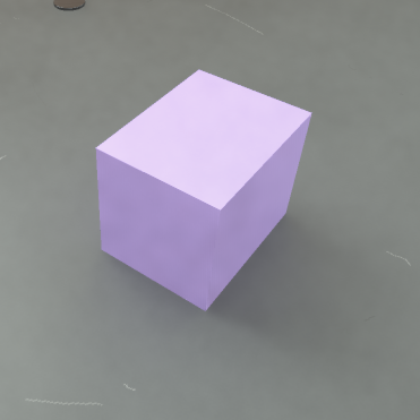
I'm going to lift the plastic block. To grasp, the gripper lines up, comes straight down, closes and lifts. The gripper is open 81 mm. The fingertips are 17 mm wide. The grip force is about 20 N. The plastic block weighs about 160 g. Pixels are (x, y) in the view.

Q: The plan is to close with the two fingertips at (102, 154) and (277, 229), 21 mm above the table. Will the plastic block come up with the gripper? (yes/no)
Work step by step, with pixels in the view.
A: Way in: clear.
The fingers overlap it by 32 mm from their tips.
Width at the pads: 51 mm
Once gripped, the pads press on it head-on.
Weight: about 160 g
Center of mass: (202, 184), 1 mm horizontally from the middle of where it's gripped
The pads can hold that.
Answer: yes
